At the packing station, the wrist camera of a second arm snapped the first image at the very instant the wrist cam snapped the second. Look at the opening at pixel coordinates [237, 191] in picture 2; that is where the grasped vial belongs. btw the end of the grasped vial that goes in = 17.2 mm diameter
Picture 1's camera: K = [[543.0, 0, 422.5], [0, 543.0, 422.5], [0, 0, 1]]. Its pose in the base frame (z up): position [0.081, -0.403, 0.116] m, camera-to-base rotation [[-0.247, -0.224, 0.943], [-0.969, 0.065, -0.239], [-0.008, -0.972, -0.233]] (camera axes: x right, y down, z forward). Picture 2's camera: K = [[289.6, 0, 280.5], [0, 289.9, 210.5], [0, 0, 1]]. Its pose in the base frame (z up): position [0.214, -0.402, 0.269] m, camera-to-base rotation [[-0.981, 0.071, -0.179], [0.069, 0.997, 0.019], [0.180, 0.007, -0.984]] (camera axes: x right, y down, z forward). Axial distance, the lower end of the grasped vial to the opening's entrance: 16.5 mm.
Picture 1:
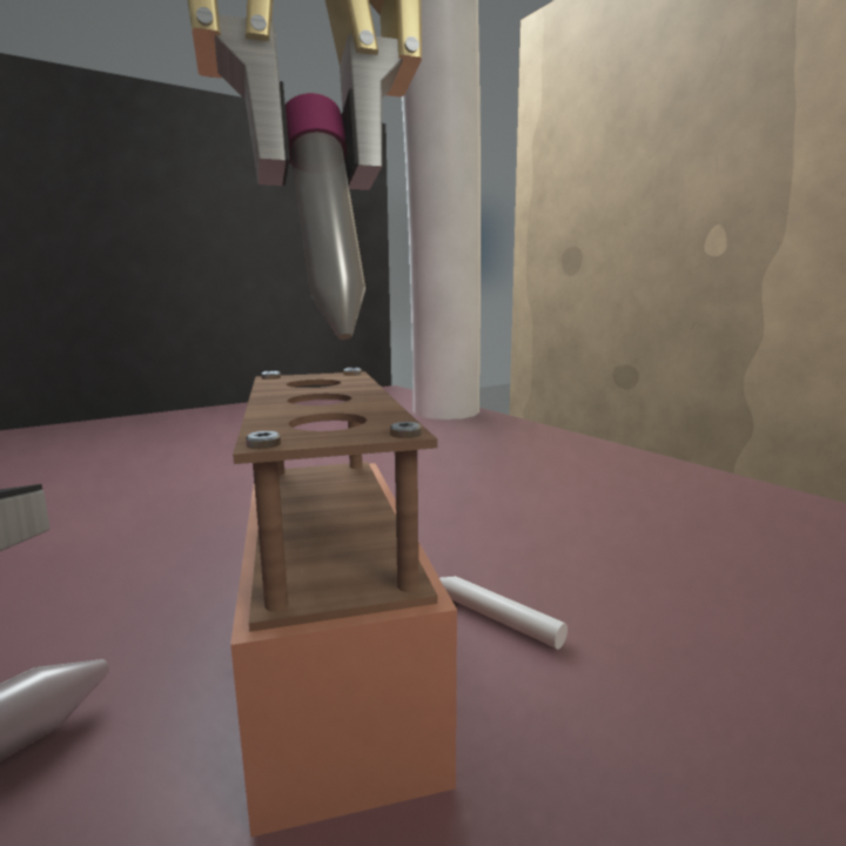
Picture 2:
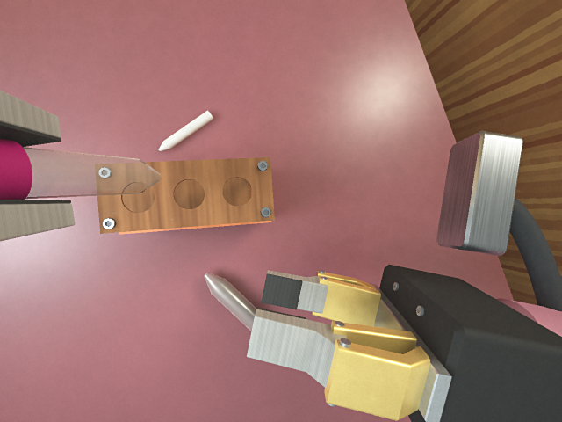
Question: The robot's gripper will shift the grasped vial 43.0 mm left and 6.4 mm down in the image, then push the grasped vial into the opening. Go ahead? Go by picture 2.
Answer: Not yet. That move goes the wrong way. Swing the grasped vial's top 28° right and 5° up in the image, pivoting on its tip. Move the grasped vial 43.0 mm right and 6.4 mm down in the image. Then slide it straight in.
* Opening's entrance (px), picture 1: (328,421)
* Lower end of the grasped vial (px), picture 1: (344,336)
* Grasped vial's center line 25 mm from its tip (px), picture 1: (333,264)
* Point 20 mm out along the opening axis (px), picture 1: (323,336)
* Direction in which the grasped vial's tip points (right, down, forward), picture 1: [0.17, 0.96, -0.23]
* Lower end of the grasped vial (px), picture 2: (158,177)
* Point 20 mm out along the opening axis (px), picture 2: (238,189)
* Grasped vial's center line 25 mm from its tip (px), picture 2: (119,175)
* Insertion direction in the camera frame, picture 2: [-0.18, -0.01, 0.98]
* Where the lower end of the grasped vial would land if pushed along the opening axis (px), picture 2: (164,180)
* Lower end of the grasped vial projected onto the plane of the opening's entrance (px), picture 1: (347,389)
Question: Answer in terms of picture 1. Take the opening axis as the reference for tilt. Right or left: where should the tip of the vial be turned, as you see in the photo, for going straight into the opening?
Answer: left
